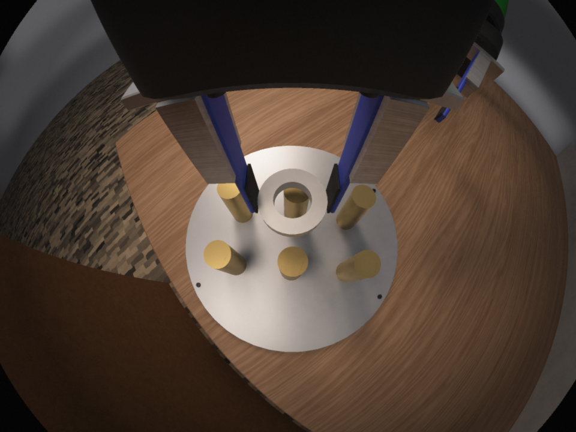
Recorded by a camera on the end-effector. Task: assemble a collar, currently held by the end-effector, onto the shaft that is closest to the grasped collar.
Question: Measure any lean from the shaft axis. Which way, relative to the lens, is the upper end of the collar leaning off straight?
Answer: Toward the lens

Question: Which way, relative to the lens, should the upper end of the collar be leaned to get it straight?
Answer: Away from the lens

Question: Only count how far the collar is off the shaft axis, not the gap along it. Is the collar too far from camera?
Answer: No

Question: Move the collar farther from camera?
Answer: Yes

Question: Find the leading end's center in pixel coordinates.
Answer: [292, 204]

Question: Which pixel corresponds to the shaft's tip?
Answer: [297, 190]

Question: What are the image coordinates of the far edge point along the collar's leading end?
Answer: [294, 175]

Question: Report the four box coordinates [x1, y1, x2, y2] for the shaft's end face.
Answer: [283, 179, 310, 203]

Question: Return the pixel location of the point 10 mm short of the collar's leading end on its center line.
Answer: [292, 199]

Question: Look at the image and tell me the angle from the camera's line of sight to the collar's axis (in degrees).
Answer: 18.9

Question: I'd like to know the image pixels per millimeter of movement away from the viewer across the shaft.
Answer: 1.1

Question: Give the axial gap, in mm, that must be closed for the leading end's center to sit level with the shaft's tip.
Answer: 6.5 mm

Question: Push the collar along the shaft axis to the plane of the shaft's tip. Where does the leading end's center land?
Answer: [292, 208]
